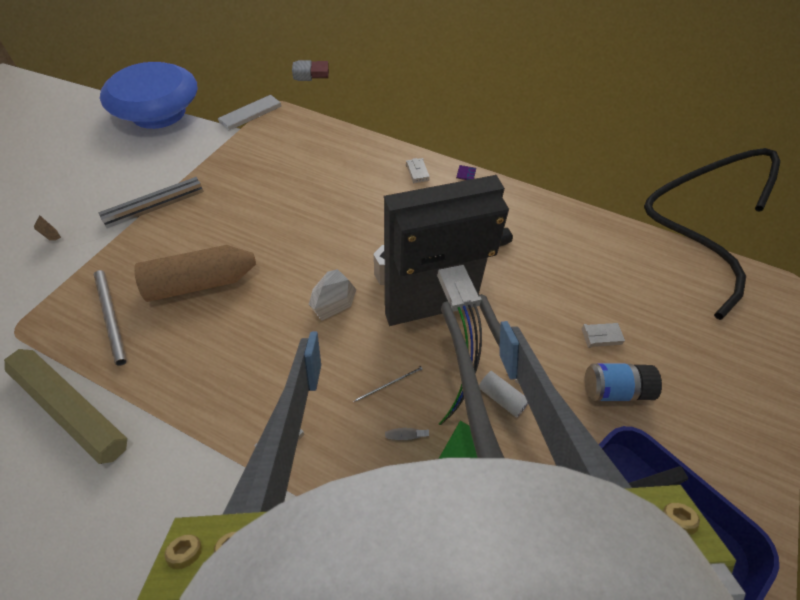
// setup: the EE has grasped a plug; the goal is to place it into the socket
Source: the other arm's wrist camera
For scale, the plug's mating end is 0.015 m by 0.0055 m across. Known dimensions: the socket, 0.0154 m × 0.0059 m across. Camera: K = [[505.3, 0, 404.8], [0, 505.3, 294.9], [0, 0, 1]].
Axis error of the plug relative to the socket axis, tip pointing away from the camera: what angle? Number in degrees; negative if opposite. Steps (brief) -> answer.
If it were straight, the plug would be seen about 55° from end-on
It's seen about 55° from end-on
Its tail end leans 55 - 55 = 0°
So: 0
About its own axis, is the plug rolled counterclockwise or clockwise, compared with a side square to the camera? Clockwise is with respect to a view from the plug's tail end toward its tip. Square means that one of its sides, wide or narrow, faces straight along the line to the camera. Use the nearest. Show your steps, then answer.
Across its tip, its midline runs from (437, 272) to (462, 267)
Square to the camera, that would run from (438, 275) to (462, 264)
So it's rolled about 22° clockwise
So: Clockwise
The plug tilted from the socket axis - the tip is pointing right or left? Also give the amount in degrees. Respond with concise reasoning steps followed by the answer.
Tip at (450, 270)
20 mm back along its center line: (462, 297)
If it were straight, that would be at (462, 297)
The difference has a component of 0.0 px right
At about 1.85 px/mm, that's 0.0 / 1.85 = 0.0 mm
Its tail end leans asin(0.0 / 20) = 0° that way
So: 0°
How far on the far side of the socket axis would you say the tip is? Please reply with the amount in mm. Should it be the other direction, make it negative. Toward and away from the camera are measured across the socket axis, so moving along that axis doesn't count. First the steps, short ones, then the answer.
Tip at (450, 270), socket at (434, 259)
Gap along the axis ≈ 11.7 mm
Pushed straight in, it lands at (443, 254)
Its miss has a component of 0.1 px closer to the camera
Scale that way ≈ 1.03 px/mm
Offset = 0.1 / 1.03 = 0.1 mm
So: -0.1
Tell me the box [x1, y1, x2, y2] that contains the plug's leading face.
[437, 264, 463, 275]
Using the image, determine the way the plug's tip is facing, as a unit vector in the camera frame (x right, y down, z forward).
[-0.29, -0.78, 0.56]
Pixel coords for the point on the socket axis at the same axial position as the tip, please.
(440, 274)
